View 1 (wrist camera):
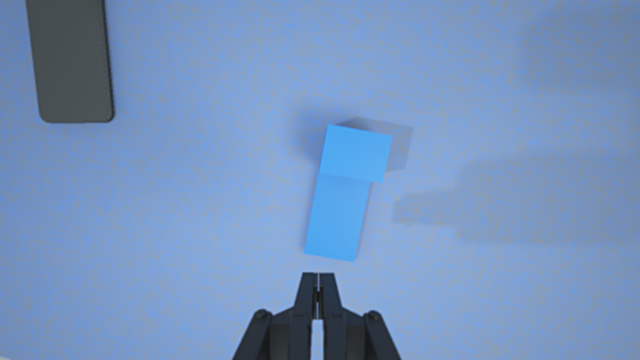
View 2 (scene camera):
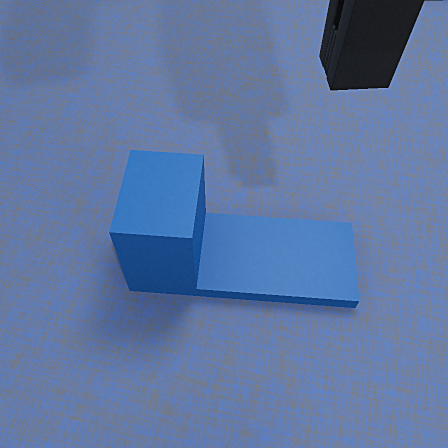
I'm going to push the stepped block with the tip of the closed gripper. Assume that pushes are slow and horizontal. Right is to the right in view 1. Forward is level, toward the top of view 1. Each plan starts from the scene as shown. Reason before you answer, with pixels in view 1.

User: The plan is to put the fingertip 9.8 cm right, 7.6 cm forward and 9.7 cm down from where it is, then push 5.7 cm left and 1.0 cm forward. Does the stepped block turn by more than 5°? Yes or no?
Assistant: Center of mass: [347, 170]
Path: [433, 149] to [365, 137]
Looking along the push, its line passes 3.3 cm right of the center of mass.
Pushing on the right turns it counterclockwise.
Answer: Yes

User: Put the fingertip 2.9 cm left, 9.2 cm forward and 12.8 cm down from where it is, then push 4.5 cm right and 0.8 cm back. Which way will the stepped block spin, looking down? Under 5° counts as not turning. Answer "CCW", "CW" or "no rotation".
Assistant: Center of mass: [347, 170]
Path: [288, 131] to [336, 140]
Looking along the push, its line passes 2.6 cm left of the center of mass.
Pushing on the left turns it clockwise.
Answer: CW
